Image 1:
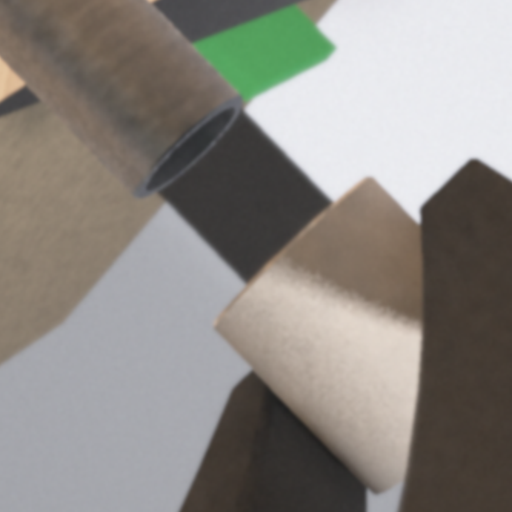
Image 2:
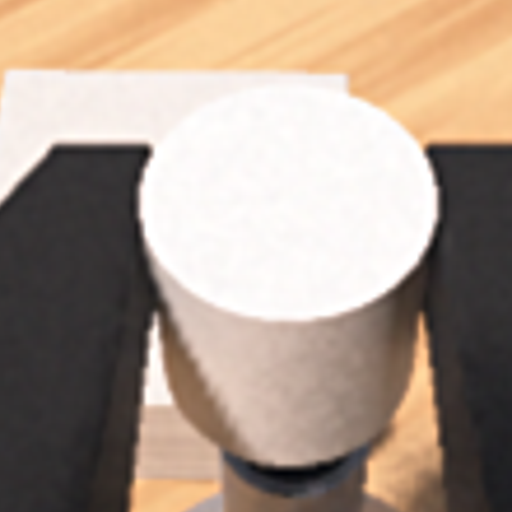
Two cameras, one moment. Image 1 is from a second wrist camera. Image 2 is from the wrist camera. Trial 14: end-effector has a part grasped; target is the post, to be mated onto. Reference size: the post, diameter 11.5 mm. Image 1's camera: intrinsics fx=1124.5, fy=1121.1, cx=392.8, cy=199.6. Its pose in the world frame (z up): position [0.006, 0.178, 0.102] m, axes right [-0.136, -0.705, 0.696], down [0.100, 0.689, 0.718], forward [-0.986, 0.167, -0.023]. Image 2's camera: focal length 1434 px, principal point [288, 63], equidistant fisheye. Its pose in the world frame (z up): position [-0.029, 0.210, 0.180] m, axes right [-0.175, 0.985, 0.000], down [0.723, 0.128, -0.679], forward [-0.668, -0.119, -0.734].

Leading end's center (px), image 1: [291, 249]
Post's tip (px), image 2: [294, 427]
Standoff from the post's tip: 11.1 mm
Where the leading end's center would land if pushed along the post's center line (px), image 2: [288, 432]
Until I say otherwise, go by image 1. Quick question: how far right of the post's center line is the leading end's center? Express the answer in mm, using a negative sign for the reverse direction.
0.2
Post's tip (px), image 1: [191, 149]
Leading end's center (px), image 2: [288, 355]
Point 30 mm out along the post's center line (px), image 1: [458, 425]
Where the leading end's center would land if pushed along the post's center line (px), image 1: [192, 146]
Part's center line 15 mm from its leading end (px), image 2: [288, 223]
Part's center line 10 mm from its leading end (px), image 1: [381, 341]
